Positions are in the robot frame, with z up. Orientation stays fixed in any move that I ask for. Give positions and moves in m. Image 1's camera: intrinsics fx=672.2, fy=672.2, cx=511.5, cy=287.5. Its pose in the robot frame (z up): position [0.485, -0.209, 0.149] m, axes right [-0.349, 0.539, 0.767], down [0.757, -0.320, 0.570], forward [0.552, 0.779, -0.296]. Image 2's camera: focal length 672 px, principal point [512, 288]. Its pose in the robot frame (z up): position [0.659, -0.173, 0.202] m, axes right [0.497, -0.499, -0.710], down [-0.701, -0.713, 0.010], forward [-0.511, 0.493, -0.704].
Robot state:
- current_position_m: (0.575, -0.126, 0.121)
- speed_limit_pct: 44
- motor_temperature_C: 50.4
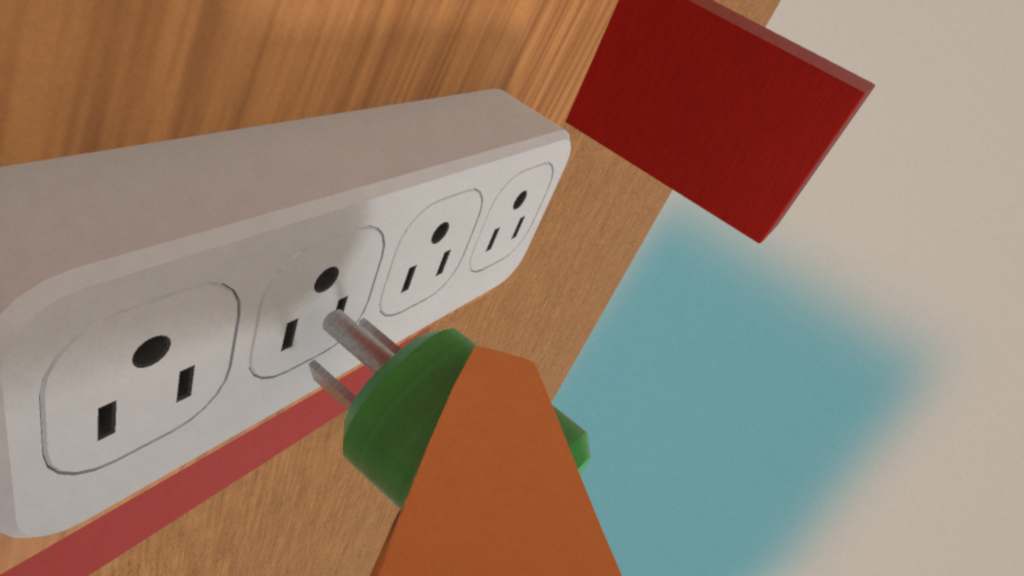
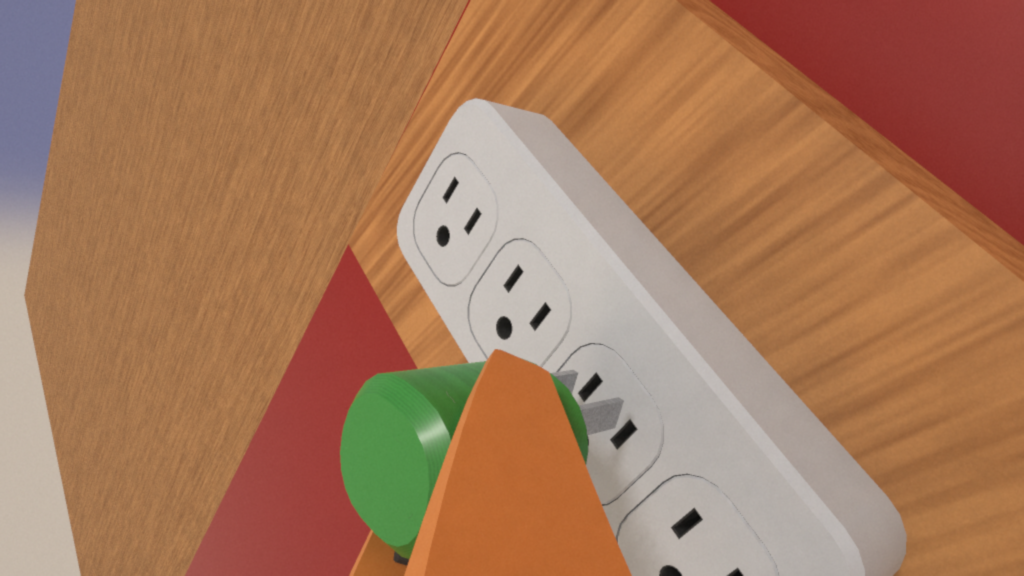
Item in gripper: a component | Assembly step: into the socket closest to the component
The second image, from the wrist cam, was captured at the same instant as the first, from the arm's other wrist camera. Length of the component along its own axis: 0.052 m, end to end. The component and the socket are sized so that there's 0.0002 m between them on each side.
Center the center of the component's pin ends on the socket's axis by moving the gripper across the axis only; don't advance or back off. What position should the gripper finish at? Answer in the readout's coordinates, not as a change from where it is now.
(0.571, -0.126, 0.121)
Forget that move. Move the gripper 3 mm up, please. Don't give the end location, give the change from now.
(0.000, 0.000, 0.003)
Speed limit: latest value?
44%
